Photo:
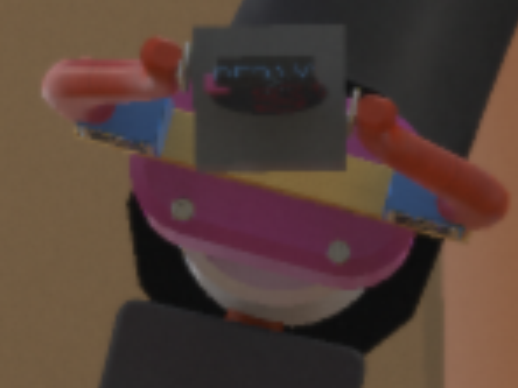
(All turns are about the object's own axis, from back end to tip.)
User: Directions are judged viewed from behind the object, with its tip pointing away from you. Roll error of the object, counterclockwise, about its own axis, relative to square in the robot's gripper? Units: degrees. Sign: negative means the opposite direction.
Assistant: -16.3
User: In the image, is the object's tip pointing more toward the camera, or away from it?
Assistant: toward
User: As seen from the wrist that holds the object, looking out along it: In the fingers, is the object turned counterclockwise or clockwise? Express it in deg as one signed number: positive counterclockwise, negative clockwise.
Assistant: -16.3
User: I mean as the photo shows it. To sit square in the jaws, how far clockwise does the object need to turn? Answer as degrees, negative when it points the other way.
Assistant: 16.3
